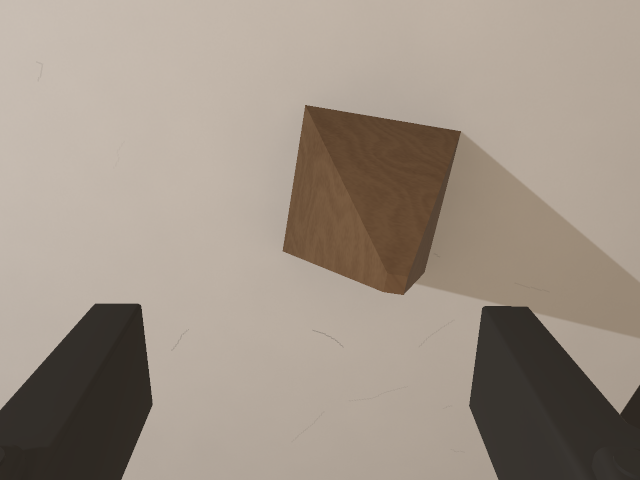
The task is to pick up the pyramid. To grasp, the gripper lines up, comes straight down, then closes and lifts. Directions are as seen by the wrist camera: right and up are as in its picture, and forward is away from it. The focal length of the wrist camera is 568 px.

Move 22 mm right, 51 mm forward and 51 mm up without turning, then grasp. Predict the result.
The fingers miss it, and close on air.

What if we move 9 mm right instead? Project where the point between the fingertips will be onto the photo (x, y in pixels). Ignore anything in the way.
(358, 358)

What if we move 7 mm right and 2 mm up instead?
(348, 346)

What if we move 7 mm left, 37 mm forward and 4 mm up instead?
(285, 312)

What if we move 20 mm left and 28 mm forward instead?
(230, 334)

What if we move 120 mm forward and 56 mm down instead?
(316, 435)

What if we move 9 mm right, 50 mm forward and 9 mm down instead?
(345, 351)
